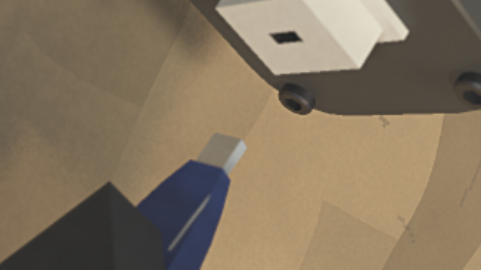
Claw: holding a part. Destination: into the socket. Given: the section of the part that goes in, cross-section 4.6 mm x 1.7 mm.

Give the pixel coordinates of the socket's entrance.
(285, 37)
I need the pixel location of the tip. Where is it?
(230, 139)
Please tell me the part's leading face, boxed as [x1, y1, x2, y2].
[214, 132, 247, 147]
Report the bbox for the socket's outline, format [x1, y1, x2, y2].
[268, 30, 304, 44]
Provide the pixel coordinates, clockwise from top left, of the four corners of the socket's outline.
(268, 33), (294, 30), (304, 41), (277, 44)
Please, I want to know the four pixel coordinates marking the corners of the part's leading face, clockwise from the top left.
(214, 132), (242, 138), (247, 147), (219, 140)
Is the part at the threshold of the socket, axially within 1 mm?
No
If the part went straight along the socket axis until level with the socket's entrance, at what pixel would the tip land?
(285, 51)
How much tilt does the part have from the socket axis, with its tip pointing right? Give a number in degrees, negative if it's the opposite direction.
2
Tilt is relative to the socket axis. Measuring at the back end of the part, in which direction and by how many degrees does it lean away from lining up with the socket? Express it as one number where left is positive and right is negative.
+2°
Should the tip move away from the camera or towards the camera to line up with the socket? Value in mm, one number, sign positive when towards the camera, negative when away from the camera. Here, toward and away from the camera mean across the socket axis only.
3.2
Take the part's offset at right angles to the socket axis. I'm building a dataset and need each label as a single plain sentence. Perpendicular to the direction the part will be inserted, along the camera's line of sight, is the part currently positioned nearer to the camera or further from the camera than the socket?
It is positioned further from the camera.
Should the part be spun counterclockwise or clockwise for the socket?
Counterclockwise
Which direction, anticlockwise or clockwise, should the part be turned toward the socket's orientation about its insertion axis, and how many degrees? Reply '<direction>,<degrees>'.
anticlockwise,16
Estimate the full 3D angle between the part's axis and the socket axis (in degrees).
2 deg
